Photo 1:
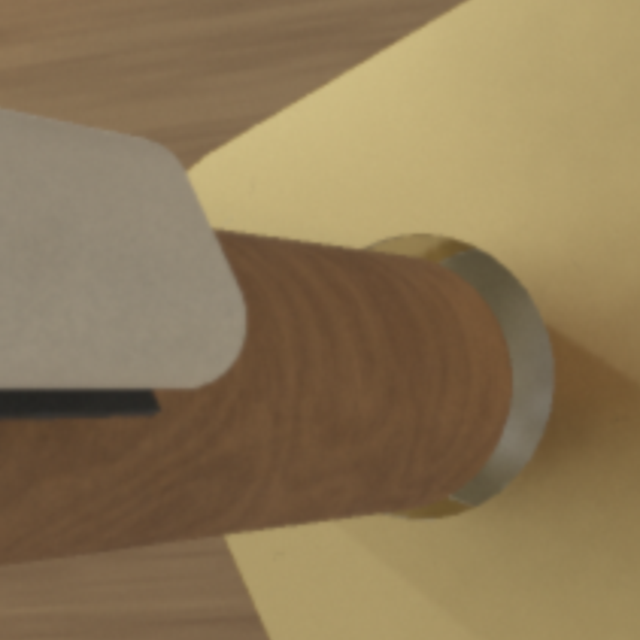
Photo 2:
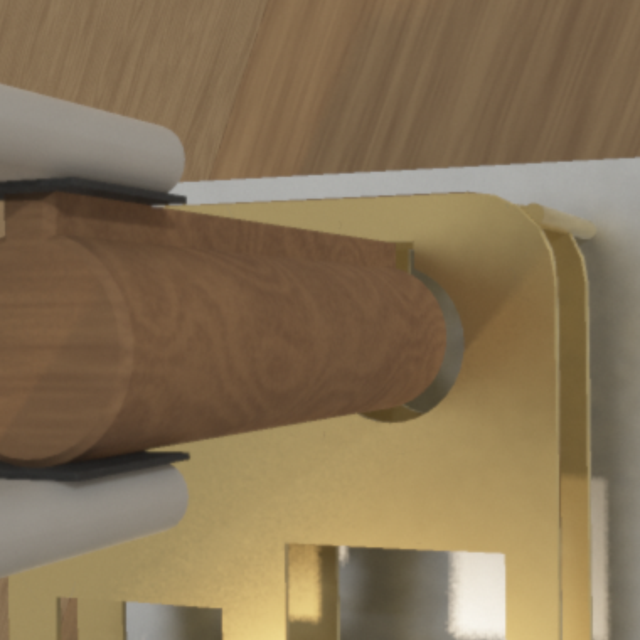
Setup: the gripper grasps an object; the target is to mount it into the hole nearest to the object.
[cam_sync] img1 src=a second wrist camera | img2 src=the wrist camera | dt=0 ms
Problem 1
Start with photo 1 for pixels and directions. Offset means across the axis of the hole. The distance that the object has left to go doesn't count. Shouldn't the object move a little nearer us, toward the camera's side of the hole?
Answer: Yes
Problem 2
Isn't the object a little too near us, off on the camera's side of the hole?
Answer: No
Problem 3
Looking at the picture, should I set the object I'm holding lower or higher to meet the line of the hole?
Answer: higher
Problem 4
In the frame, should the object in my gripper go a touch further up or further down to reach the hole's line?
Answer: up
